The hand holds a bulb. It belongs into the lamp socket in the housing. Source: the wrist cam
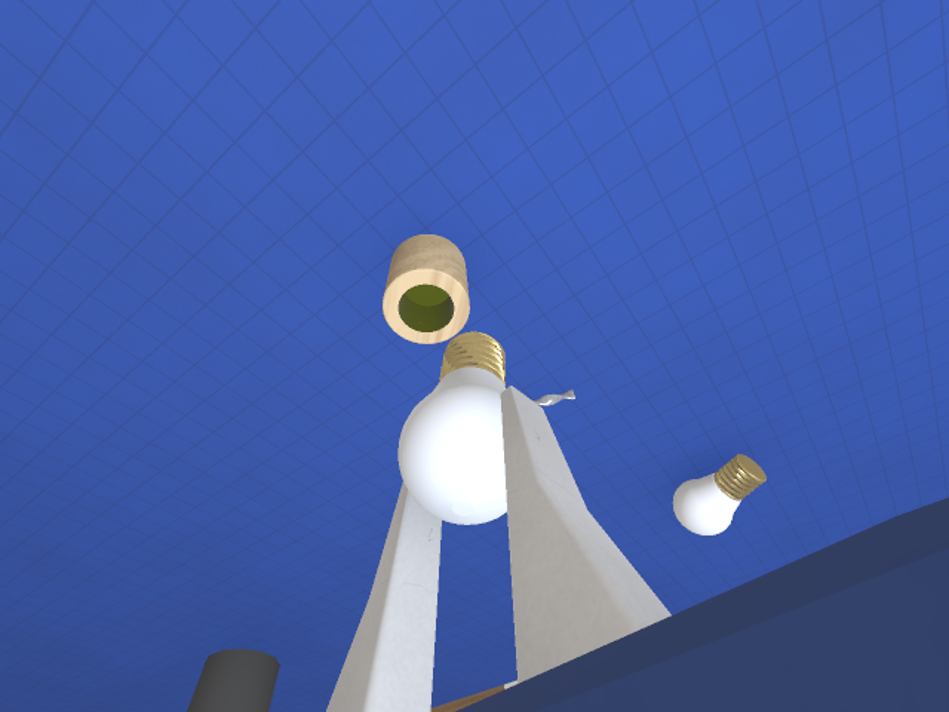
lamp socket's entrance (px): (426, 309)
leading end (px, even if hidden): (474, 356)
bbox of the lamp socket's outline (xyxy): [398, 284, 454, 332]
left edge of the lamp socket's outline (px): (398, 309)
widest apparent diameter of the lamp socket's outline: 56 px
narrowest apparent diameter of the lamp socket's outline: 48 px
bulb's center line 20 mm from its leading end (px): (470, 403)
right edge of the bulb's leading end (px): (502, 357)
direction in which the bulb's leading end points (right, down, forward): [0.05, -0.55, 0.84]

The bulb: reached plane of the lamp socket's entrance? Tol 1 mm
no
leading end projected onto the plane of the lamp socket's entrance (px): (469, 311)

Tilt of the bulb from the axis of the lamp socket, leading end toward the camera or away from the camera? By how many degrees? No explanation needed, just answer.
3° away

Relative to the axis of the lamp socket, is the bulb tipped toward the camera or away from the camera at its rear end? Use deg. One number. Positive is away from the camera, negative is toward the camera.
-3

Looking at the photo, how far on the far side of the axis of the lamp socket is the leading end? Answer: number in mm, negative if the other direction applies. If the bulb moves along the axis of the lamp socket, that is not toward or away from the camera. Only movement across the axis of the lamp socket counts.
+1.1

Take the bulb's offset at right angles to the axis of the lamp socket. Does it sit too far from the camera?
Yes.

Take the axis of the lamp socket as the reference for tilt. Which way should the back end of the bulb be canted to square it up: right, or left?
It should be canted right.

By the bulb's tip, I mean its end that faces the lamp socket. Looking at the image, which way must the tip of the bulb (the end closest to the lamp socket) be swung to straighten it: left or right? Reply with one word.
left
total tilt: 6°
